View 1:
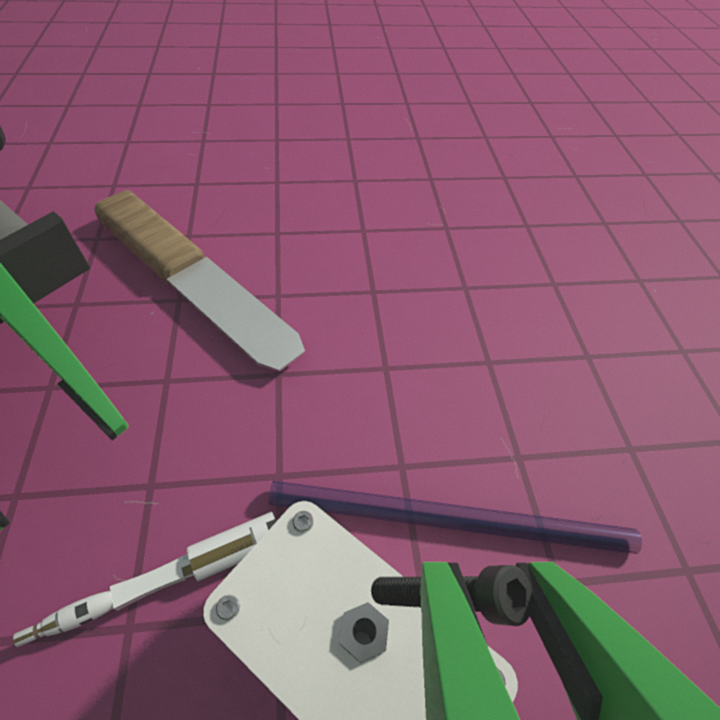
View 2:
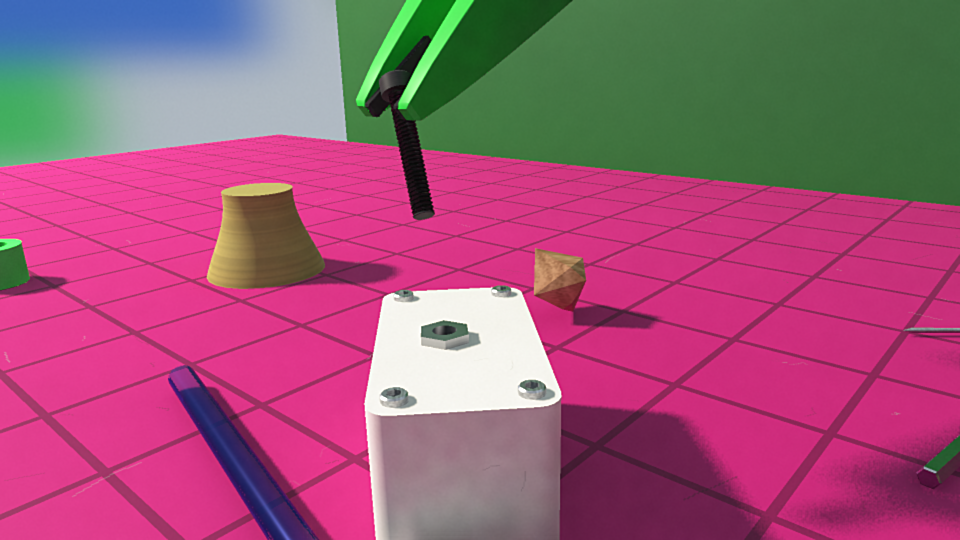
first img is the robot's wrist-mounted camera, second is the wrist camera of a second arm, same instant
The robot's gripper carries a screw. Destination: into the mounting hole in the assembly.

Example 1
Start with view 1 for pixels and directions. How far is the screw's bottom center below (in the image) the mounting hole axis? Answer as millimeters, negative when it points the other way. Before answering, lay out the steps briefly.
Bottom at (380, 590), mounting hole at (364, 631)
Gap along the axis ≈ 26.7 mm
Pushed straight in, it lands at (371, 617)
Its miss has a component of 13.8 px up in the image
Scale that way ≈ 4.86 px/mm
Offset = 13.8 / 4.86 = 2.8 mm
Answer: -2.8

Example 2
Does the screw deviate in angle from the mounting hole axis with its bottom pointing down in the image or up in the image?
up

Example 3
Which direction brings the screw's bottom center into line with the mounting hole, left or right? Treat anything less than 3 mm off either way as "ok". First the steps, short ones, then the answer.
Bottom at (380, 590), mounting hole at (364, 631)
Gap along the axis ≈ 26.7 mm
Pushed straight in, it lands at (371, 617)
Its miss has a component of 7.5 px right
Scale that way ≈ 4.35 px/mm
Offset = 7.5 / 4.35 = 1.7 mm
Answer: ok

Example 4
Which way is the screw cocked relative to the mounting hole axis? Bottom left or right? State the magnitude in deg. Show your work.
Bottom at (380, 590)
30 mm back along its center line: (499, 594)
If it were straight, that would be at (397, 541)
The difference has a component of 103.9 px right
At about 6.99 px/mm, that's 103.9 / 6.99 = 14.9 mm
Its rear end leans asin(14.9 / 30) = 30° that way, so its bottom points left
Answer: 30 degrees left
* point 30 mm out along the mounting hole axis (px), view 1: (373, 603)
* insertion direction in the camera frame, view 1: [-0.04, 0.60, 0.80]
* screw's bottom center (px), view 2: (424, 216)
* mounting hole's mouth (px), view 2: (444, 330)
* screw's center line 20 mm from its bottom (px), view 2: (406, 131)
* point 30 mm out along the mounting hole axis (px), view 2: (438, 200)
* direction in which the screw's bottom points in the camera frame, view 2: [0.21, 0.95, -0.22]
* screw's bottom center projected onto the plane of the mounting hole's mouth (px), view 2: (429, 331)

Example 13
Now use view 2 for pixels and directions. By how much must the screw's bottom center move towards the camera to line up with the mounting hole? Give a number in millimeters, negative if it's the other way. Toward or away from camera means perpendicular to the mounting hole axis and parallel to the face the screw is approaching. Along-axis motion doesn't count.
-0.4

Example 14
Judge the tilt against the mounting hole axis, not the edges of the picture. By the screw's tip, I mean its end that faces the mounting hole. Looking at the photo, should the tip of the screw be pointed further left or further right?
It should be pointed further left.

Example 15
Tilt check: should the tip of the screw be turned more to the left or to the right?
left
